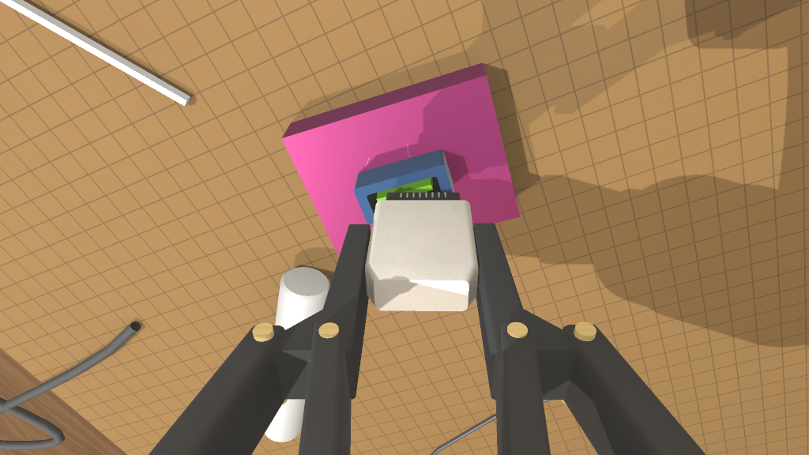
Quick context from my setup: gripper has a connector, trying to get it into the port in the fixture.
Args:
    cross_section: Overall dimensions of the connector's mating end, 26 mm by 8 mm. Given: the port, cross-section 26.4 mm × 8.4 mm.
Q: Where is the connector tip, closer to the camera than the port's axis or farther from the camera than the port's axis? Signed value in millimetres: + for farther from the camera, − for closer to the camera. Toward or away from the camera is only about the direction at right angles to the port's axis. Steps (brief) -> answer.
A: Tip at [423, 201], port at [404, 195]
Gap along the axis ≈ 1.2 mm
Pushed straight in, it lands at [423, 199]
Its miss has a component of 3.5 px farther from the camera
Scale that way ≈ 2.41 px/mm
Offset = 3.5 / 2.41 = 1.5 mm
Answer: 1.5
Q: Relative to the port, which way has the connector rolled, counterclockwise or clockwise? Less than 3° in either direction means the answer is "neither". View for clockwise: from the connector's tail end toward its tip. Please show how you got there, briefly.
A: Across its tip, its midline runs from [387, 201] to [459, 201]
Matched to the port, that would run from [389, 210] to [458, 192]
So it's rolled about 17° clockwise
Answer: clockwise
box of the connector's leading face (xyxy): [386, 191, 459, 211]
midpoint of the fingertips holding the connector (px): [421, 245]
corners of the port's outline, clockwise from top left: [366, 195], [436, 176], [442, 196], [374, 214]
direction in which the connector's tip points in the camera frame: [0.04, -0.55, 0.83]
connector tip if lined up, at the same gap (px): [404, 197]
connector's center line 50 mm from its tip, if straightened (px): [423, 291]
